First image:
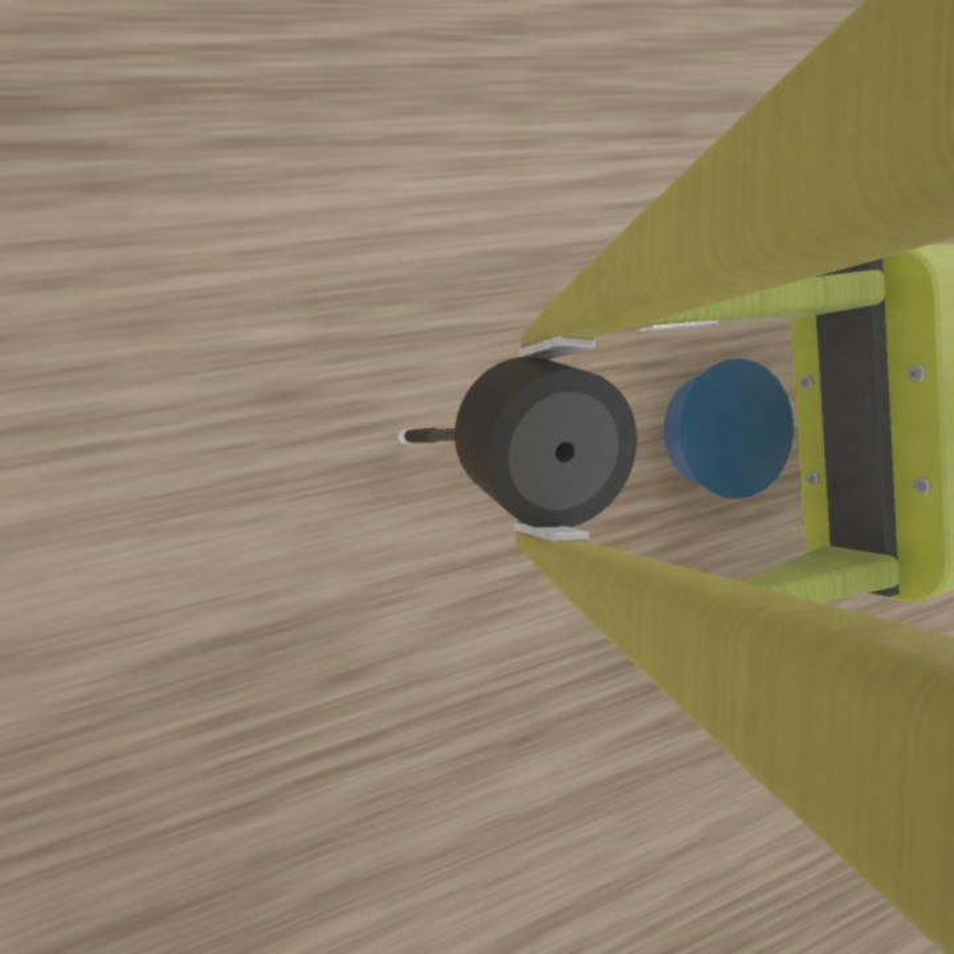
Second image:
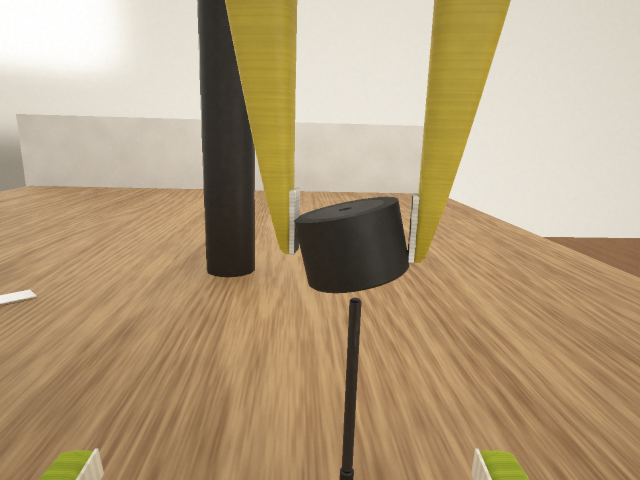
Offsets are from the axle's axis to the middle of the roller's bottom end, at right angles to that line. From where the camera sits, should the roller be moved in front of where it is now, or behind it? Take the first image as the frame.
behind
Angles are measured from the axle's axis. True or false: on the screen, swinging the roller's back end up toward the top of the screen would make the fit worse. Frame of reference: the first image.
False
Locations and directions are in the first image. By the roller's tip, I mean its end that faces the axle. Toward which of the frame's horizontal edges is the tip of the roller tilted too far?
Toward the top edge
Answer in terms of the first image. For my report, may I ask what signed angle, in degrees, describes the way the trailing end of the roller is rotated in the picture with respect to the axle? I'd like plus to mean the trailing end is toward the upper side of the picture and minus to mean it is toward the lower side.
-14°
